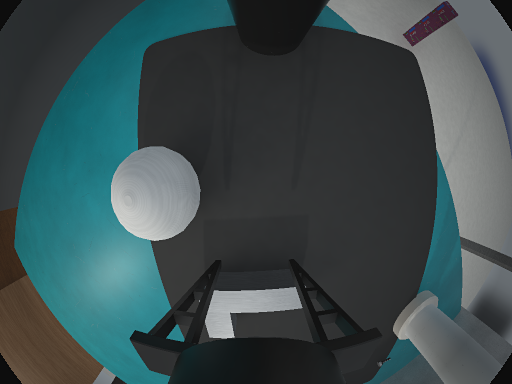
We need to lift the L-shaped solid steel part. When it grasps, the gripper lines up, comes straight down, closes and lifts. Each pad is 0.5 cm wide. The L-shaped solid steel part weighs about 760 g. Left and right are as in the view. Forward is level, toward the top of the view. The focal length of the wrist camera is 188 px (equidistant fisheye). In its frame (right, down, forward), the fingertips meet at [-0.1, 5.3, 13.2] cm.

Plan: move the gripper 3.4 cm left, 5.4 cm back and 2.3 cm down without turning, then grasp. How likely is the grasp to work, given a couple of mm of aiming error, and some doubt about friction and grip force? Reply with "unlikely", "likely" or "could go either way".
could go either way
